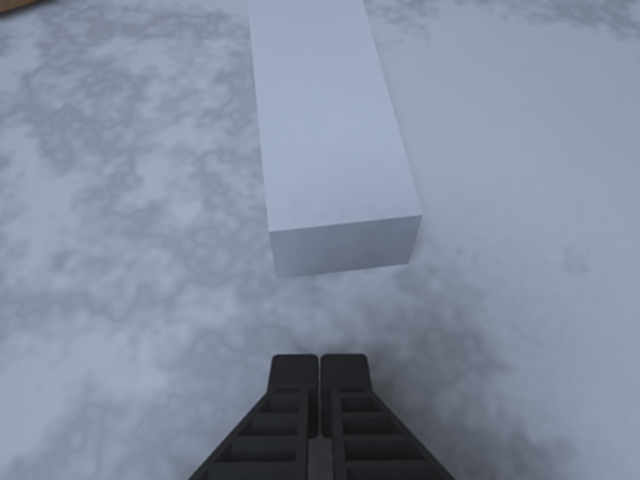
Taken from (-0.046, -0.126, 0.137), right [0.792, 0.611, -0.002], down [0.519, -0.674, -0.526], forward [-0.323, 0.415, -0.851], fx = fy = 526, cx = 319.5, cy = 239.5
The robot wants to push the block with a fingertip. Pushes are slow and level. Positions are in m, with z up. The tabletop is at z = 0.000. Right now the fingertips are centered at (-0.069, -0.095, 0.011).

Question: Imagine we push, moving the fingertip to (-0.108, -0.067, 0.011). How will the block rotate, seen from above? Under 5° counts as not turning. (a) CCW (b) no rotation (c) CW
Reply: c

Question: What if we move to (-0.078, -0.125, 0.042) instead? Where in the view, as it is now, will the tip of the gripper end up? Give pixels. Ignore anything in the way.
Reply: (175, 430)
